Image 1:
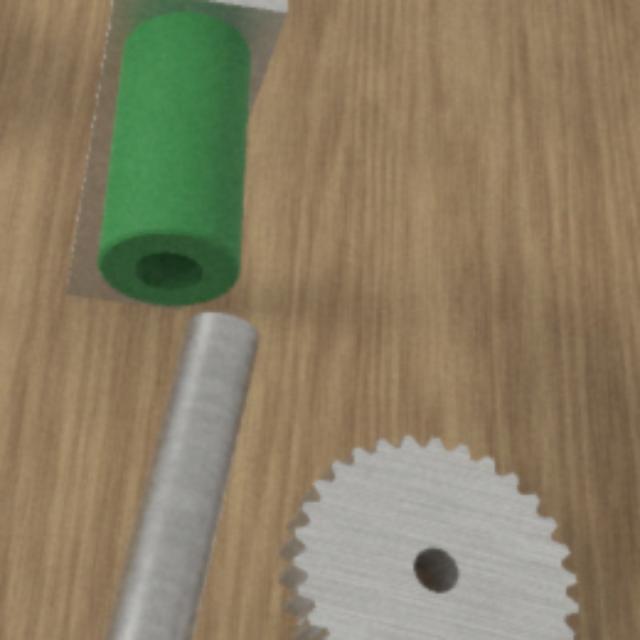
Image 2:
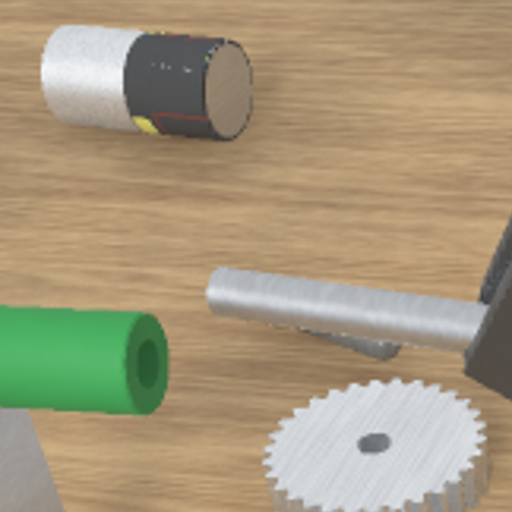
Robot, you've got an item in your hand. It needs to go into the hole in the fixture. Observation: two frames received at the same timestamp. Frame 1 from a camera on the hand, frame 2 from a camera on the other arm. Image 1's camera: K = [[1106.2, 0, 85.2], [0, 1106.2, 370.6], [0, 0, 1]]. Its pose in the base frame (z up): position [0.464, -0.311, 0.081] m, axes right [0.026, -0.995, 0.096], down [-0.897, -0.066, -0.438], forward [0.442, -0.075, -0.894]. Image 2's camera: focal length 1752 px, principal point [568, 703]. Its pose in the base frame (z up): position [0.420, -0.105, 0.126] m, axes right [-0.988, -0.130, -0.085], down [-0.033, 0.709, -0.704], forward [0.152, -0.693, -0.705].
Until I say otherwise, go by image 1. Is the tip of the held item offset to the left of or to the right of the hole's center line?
right

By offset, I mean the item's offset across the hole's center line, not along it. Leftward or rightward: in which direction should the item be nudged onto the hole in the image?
Leftward

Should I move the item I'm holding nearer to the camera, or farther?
I should move it farther.

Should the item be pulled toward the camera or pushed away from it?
pushed

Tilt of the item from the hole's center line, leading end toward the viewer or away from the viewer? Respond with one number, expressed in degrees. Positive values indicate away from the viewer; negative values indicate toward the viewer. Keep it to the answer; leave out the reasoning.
1

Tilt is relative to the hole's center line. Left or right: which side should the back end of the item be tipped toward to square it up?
Right

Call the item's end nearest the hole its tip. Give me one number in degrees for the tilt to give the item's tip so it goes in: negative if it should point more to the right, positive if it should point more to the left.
+9°
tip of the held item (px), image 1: [222, 333]
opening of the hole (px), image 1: [168, 271]
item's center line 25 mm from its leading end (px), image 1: [166, 563]
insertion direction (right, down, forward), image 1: [0.11, -0.89, 0.45]
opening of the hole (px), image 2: [148, 364]
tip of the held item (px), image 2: [220, 291]
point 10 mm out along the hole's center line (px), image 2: [206, 367]
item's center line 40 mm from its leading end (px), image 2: [453, 325]
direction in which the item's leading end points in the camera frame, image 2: [-0.93, -0.20, 0.31]
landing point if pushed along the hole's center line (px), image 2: [141, 288]
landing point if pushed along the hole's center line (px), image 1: [229, 224]
